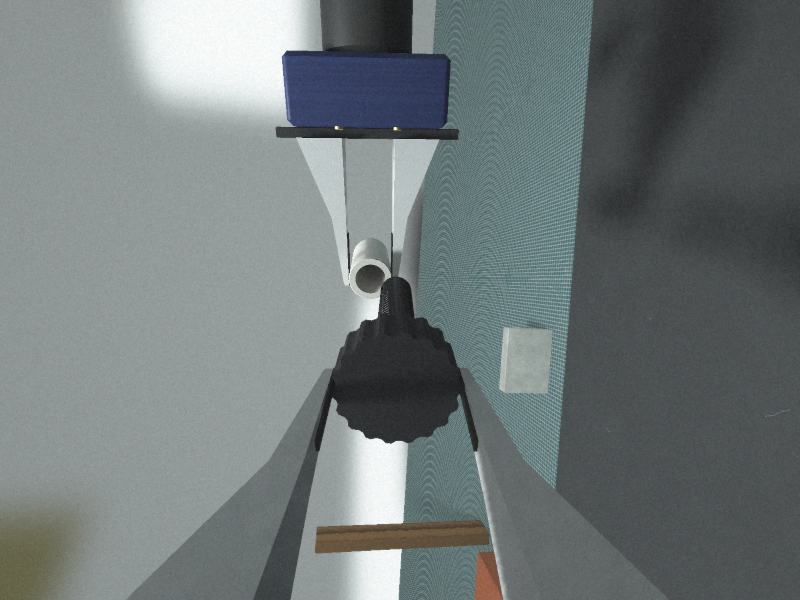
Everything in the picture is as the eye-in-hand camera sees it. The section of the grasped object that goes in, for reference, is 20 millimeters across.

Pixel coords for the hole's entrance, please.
(370, 279)
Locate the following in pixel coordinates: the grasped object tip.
(395, 290)
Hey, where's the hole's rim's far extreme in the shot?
(371, 293)
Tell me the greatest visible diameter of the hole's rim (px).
30
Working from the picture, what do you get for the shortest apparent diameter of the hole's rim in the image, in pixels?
28
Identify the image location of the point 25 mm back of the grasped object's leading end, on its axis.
(395, 305)
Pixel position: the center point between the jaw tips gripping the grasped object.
(396, 372)
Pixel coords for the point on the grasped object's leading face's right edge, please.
(409, 289)
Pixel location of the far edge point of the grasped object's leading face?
(396, 303)
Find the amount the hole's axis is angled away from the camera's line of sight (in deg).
18
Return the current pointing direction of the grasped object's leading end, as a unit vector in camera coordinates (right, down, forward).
[0.00, -0.35, 0.94]
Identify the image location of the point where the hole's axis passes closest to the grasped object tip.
(370, 289)
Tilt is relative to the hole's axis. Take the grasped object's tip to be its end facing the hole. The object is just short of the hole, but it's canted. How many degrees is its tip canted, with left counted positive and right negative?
-3°
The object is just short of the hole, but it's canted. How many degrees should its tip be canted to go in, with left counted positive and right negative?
+3°
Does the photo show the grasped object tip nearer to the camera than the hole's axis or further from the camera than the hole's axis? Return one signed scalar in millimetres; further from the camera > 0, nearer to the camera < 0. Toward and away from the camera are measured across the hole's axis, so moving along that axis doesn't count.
2.1
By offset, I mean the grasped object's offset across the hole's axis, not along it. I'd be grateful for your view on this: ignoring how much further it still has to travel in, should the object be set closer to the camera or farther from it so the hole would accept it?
closer
